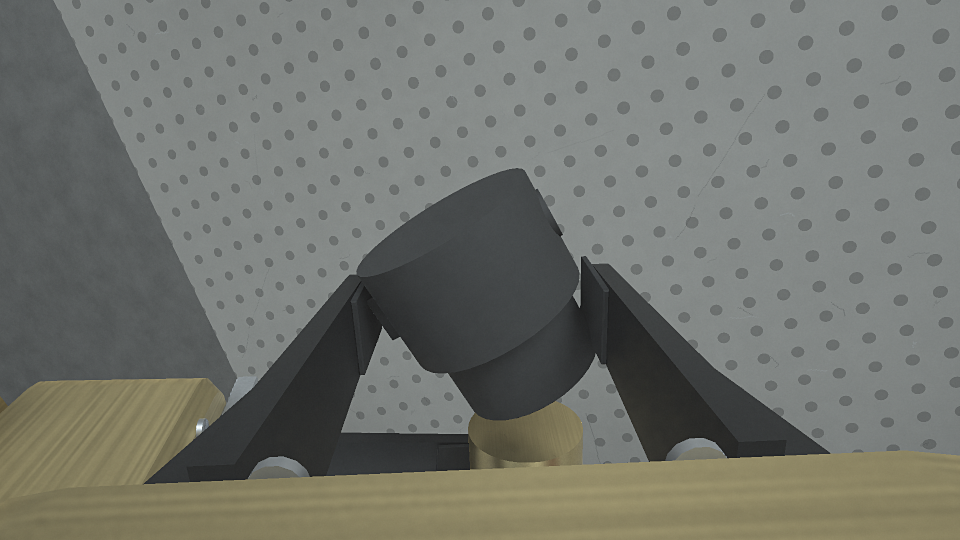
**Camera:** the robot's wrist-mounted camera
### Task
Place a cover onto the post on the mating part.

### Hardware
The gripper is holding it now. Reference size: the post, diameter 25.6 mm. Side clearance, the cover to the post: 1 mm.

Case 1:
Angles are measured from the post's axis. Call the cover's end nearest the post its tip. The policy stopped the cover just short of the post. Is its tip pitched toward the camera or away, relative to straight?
Its tip is pitched away from the camera.

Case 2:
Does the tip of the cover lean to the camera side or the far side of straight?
It leans to the far side, by 4°.

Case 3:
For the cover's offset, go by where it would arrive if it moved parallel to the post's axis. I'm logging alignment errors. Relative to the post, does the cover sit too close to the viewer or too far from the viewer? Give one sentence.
It sits too close to the viewer.

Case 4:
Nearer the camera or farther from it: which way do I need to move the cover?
Farther from it.

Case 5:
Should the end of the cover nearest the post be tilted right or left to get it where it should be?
left

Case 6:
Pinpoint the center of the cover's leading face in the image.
(532, 369)

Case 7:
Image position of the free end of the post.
(525, 426)

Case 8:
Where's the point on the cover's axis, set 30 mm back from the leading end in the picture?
(460, 254)

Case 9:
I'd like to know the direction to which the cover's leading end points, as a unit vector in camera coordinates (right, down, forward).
[0.50, 0.81, 0.30]

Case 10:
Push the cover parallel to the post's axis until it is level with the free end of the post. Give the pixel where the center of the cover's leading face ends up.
(533, 428)

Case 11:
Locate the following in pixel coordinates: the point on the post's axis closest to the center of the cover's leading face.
(523, 367)
